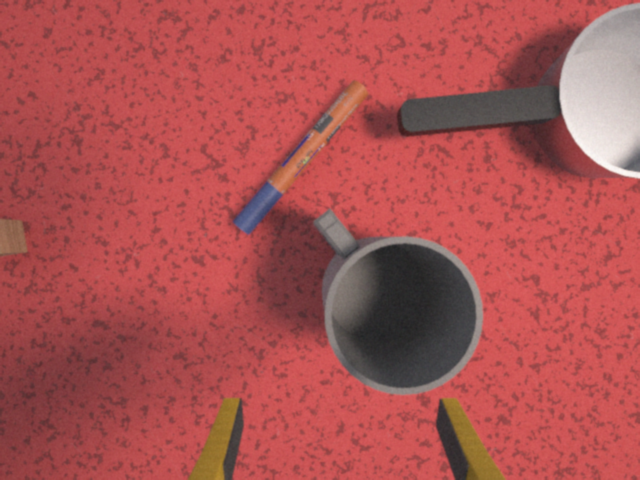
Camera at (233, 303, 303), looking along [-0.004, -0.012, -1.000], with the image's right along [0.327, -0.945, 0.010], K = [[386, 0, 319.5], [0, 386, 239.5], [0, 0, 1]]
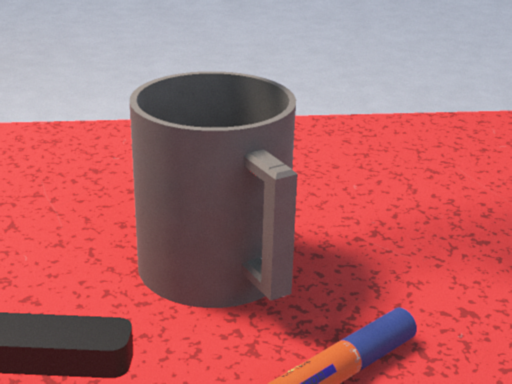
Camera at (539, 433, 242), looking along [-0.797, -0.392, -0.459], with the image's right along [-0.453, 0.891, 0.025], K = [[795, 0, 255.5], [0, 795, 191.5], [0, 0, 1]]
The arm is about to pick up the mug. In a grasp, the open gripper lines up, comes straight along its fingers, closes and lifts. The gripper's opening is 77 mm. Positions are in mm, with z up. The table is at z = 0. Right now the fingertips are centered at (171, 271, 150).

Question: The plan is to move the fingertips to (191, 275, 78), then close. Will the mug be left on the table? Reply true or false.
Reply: false

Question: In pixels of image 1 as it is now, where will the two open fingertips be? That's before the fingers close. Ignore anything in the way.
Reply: (272, 321) and (404, 322)
